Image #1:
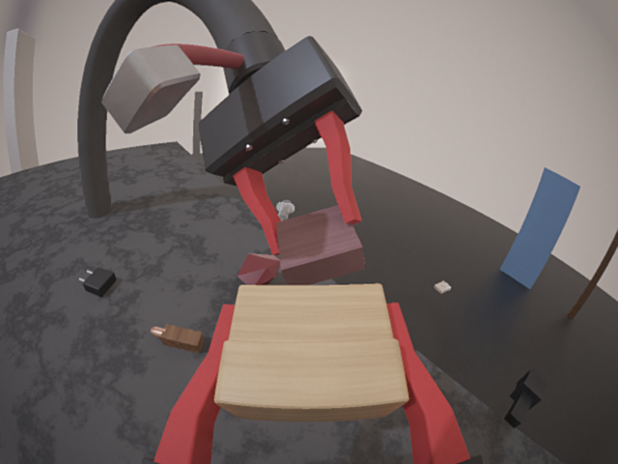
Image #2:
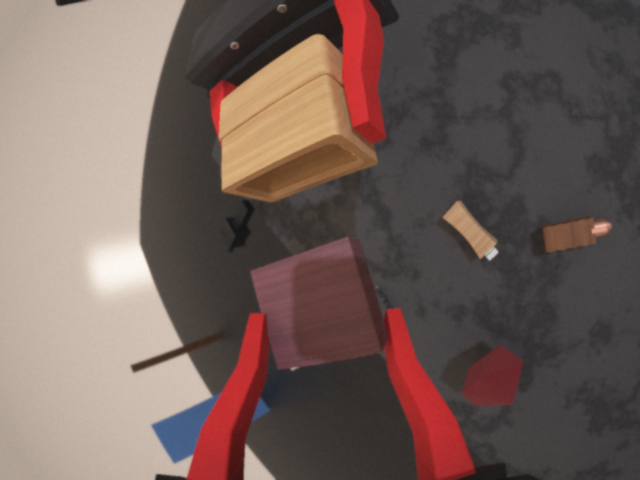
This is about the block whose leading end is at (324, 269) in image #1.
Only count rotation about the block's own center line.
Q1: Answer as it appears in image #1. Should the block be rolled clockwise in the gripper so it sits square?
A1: no
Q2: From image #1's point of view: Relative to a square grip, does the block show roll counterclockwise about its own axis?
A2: no
